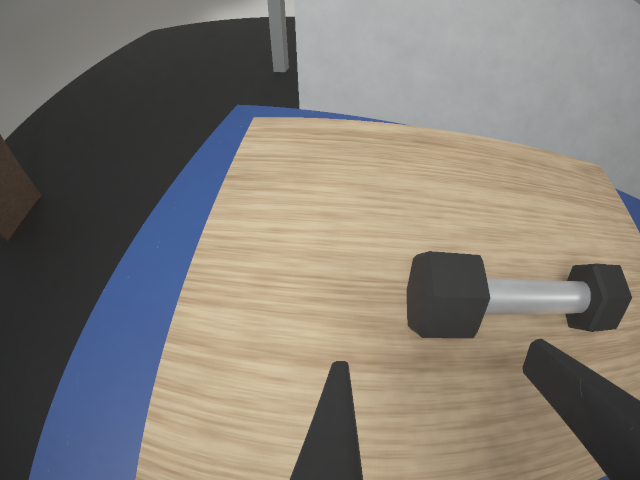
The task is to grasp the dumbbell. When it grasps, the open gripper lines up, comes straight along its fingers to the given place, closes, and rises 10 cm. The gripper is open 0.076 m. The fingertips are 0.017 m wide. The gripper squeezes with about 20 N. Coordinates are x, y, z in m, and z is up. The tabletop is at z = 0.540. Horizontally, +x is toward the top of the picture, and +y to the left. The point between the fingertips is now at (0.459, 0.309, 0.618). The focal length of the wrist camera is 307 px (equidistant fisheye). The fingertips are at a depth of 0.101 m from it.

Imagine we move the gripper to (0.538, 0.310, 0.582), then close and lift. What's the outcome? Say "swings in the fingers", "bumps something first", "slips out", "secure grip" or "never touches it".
bumps something first
